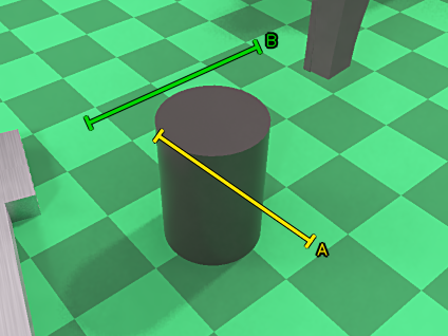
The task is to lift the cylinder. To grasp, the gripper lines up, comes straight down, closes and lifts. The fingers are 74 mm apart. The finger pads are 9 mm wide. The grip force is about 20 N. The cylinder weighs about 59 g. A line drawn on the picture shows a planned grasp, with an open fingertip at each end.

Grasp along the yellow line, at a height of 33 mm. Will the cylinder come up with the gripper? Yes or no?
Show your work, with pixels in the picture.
Open fingertips: [158, 135] and [310, 241]
Way in: clear.
The fingers overlap it by 22 mm from their tips.
Width at the pads: 38 mm
Once gripped, the pads press on it head-on.
Weight: about 59 g
Center of mass: [212, 177], 3 mm horizontally from the middle of where it's gripped
The pads can hold that.
Answer: Yes
